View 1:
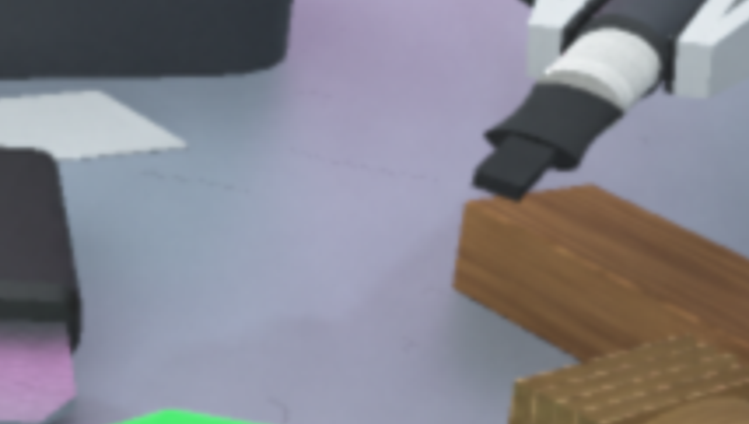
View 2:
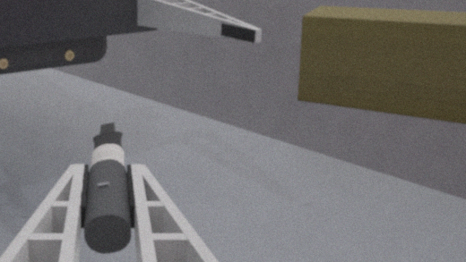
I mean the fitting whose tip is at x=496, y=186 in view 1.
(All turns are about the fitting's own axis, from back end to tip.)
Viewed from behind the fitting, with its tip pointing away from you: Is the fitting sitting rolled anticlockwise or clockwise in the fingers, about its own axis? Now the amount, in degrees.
Anticlockwise, 11°

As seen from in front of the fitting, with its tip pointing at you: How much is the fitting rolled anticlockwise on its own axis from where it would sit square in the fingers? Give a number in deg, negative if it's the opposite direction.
-11

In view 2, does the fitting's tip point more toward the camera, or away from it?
Away
